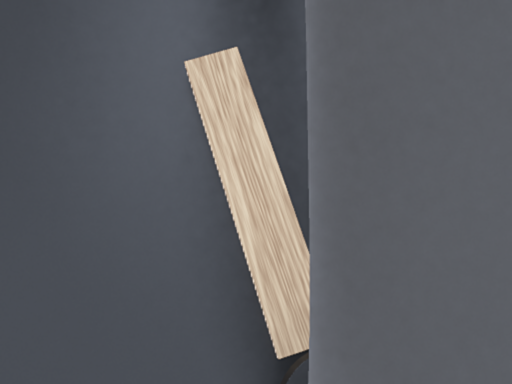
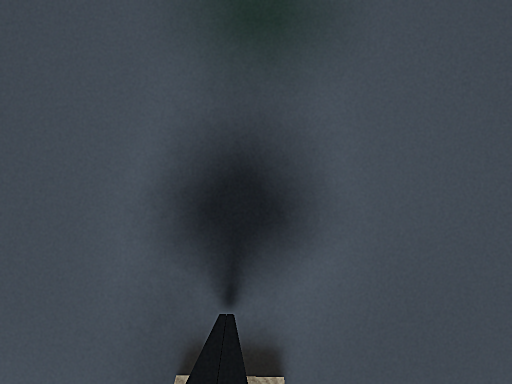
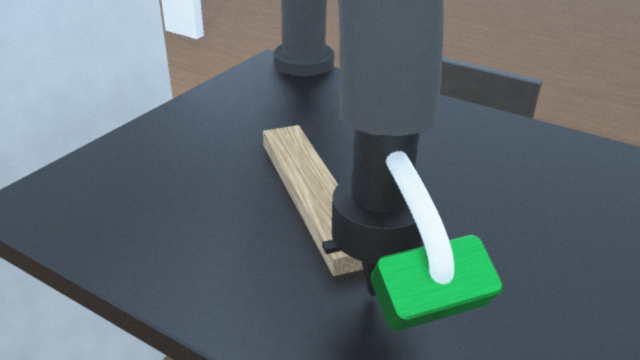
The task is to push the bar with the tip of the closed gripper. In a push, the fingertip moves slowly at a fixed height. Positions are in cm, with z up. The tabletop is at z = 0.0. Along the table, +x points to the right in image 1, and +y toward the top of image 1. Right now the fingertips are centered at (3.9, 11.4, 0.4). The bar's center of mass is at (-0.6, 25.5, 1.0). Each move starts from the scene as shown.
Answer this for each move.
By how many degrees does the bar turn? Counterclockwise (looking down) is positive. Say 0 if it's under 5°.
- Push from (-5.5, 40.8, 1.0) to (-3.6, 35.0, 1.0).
0
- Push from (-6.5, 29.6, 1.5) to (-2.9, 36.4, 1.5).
-13
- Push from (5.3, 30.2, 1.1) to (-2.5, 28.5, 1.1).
16
